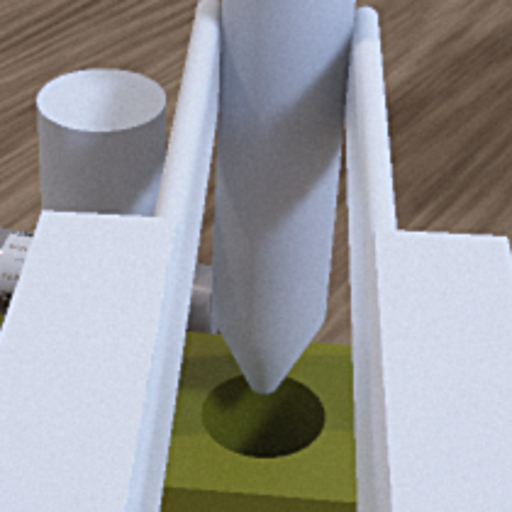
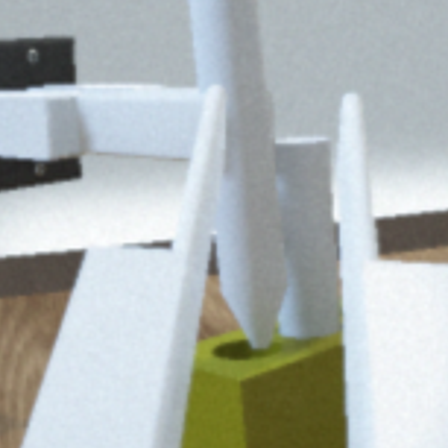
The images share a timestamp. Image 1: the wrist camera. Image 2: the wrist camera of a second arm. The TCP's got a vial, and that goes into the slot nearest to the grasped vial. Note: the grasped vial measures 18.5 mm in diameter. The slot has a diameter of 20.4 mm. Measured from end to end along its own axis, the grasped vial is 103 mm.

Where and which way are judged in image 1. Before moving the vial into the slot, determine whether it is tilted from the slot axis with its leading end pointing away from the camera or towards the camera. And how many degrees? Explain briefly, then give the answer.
If it were straight, the vial would be seen about 49° from end-on
It's seen about 46° from end-on
Its top leans 49 - 46 = 3° towards the camera, so its leading end points away from the camera
Answer: Away, 3 degrees
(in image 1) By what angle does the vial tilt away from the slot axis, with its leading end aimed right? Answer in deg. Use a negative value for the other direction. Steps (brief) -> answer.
Leading end at x=263, y=384
50 mm back along its center line: x=279, y=135
If it were straight, that would be at x=278, y=125
The difference has a component of 1.6 px right
At about 6.74 px/mm, that's 1.6 / 6.74 = 0.2 mm
Its top leans asin(0.2 / 50) = 0° that way
Answer: 0
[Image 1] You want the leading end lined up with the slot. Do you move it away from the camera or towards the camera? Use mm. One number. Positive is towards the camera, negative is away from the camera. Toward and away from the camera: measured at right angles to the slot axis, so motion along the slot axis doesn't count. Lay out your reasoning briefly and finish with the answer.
Image 1: leading end at x=263, y=384, slot at x=263, y=413
Image 2: leading end at x=261, y=346, slot at x=247, y=349
Let g be the gap along the axis, d the offset away from image 1's camera, and s the offset to the right in image 1
s ≈ -0.3 mm
In image 1 it looks 4.9 mm out along the axis: 0.74 g + 0.67 d = 4.9
In image 2 it looks 0.5 mm out along the axis: 0.96 g - 0.2 d - 0.2 s = 0.5
Solving: g = 1.6 mm, d = 5.5 mm
Answer: +5.5
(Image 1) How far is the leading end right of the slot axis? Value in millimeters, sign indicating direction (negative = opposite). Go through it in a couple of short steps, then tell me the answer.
Leading end at x=263, y=384, slot at x=263, y=413
Gap along the axis ≈ 1.6 mm
Pushed straight in, it lands at x=263, y=391
Its miss has a component of 1.8 px left
Scale that way ≈ 6.03 px/mm
Offset = 1.8 / 6.03 = 0.3 mm
Answer: -0.3
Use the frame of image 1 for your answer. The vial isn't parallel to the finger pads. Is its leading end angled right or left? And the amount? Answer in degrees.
0 degrees
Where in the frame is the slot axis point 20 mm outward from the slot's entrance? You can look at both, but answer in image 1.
x=269, y=317
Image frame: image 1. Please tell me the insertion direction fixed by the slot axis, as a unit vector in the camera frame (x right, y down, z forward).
[-0.06, 0.87, 0.48]
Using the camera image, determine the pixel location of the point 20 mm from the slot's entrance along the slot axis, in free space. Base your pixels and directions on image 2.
x=242, y=281
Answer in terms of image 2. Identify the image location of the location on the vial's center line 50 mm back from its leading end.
x=241, y=169
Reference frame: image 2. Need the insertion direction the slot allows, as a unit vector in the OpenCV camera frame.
[0.06, 0.99, 0.11]
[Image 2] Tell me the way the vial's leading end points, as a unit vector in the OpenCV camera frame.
[0.11, 0.99, 0.07]
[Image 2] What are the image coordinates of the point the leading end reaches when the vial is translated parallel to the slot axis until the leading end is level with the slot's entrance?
x=261, y=351
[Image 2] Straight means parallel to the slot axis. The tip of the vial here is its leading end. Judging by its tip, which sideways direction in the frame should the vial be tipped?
Left
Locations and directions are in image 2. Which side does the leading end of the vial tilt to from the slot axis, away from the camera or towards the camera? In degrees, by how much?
Towards, 2 degrees
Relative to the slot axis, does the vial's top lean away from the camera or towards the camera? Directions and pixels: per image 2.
Away
